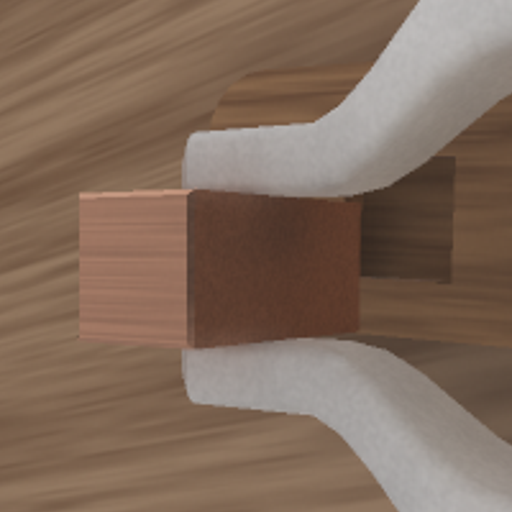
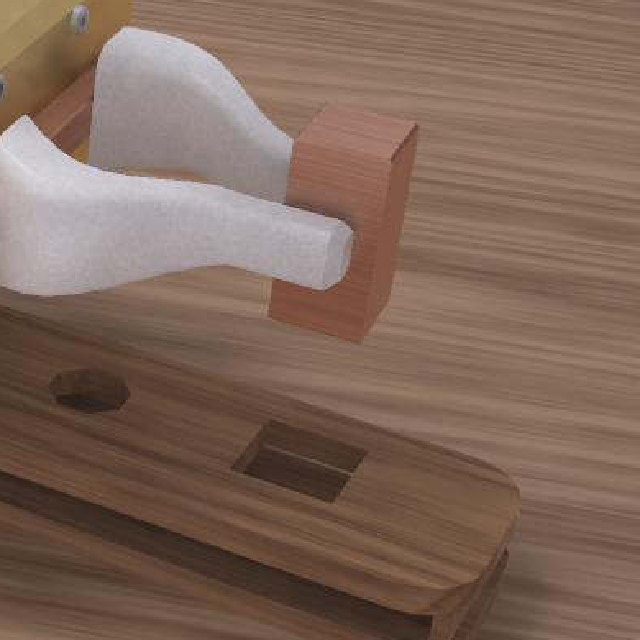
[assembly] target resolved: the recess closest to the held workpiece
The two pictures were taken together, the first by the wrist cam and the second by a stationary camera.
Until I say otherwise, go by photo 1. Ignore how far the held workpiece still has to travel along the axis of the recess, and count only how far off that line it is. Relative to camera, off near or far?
Near
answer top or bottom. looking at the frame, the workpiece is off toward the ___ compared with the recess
bottom
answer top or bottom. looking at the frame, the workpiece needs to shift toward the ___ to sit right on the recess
top
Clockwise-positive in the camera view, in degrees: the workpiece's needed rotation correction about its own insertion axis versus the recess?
2°
